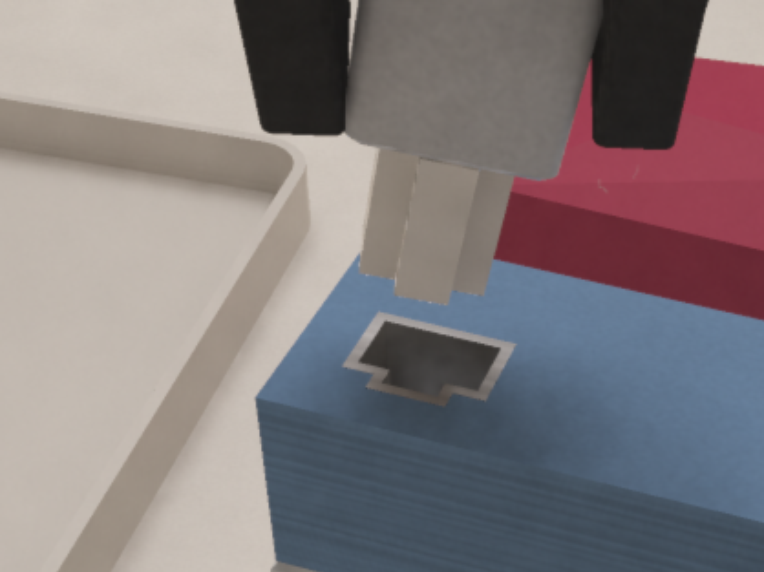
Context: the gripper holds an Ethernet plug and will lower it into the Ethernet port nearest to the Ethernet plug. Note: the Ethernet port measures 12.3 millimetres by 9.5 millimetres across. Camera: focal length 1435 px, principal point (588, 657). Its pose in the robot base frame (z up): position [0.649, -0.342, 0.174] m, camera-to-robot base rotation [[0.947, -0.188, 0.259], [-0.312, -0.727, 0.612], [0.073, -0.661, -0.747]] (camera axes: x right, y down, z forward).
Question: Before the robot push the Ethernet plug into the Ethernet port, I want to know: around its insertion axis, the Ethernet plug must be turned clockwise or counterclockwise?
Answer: Clockwise

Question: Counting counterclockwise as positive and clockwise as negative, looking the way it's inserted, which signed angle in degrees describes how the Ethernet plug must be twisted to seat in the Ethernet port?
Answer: -19°

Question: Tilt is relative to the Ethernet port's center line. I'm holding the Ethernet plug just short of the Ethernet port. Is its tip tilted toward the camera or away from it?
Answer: Away from the camera.

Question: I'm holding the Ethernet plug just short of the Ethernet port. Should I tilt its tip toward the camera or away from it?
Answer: Toward the camera.

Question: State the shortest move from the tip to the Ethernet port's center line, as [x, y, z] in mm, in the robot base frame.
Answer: [0.4, -1.1, 0.0]

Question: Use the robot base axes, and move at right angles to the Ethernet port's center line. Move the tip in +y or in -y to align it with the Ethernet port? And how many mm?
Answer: 1.1 mm -y

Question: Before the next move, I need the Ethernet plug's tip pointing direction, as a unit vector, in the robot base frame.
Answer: [-0.15, 0.13, -0.98]

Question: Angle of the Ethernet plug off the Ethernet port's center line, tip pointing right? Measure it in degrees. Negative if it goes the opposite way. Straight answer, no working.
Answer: -10

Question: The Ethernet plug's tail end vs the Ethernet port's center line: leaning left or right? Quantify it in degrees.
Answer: 10 deg right

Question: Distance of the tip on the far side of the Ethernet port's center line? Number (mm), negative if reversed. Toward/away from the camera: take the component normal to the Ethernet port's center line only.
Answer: 1.0

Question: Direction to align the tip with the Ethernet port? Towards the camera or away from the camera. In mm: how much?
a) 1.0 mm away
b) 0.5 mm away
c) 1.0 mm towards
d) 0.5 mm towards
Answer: c

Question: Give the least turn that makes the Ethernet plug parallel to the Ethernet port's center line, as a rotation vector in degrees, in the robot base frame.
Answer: [-7, -9, 0]
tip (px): (422, 263)
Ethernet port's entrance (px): (430, 355)
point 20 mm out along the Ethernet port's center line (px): (428, 169)
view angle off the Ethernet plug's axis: 52 deg
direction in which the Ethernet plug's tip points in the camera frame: [-0.26, 0.58, 0.77]
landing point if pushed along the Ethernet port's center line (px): (423, 349)
